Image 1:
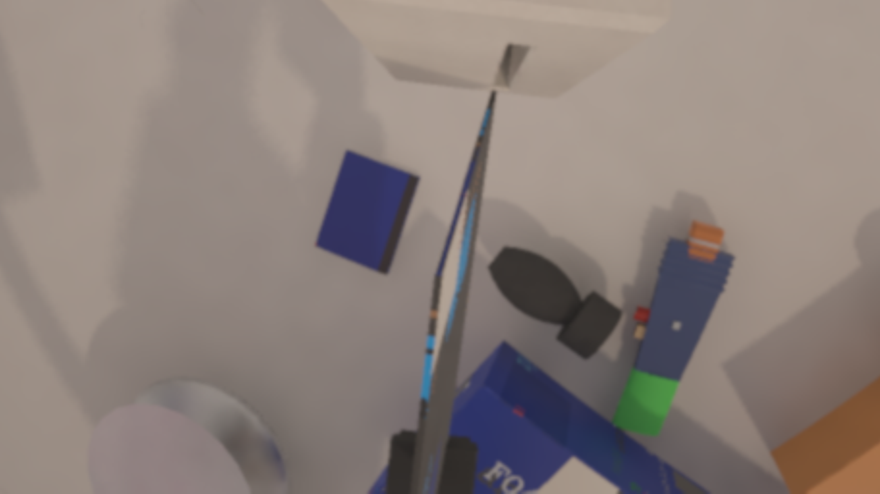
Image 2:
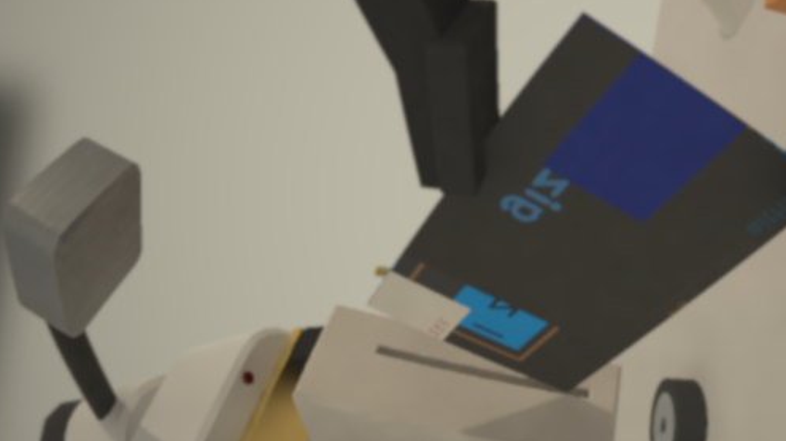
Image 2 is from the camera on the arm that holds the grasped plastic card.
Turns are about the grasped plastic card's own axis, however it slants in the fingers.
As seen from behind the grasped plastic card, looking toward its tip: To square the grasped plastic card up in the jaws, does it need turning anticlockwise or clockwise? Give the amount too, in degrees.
Clockwise, 5°
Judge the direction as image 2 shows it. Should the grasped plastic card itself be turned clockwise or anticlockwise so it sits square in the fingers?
Clockwise
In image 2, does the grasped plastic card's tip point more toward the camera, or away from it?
Away
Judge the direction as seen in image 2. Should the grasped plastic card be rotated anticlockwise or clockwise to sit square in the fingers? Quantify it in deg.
Clockwise, 5°
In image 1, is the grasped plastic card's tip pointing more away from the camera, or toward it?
Toward
